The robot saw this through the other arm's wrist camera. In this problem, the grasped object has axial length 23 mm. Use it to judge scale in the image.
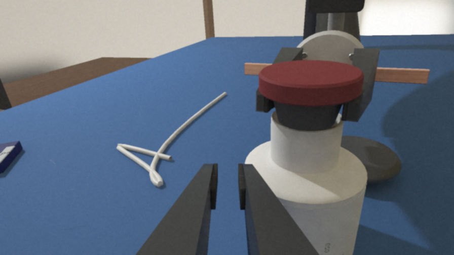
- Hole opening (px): (306, 116)
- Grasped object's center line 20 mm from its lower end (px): (308, 77)
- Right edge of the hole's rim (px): (340, 118)
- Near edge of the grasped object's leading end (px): (304, 130)
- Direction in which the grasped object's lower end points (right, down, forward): [0.06, 0.90, 0.43]
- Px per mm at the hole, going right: 2.0
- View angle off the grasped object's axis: 66.2 degrees
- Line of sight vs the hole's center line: 67.4 degrees
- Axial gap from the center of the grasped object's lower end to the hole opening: 2.9 mm
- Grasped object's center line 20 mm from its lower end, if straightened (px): (308, 77)
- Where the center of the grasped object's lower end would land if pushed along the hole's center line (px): (305, 124)
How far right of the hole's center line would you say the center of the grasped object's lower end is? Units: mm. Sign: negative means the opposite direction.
-0.2
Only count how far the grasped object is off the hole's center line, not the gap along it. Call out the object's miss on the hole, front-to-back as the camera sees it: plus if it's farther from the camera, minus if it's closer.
-10.1 mm
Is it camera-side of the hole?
Yes.
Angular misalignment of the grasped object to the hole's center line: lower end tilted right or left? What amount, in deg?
Right, 0.3 degrees
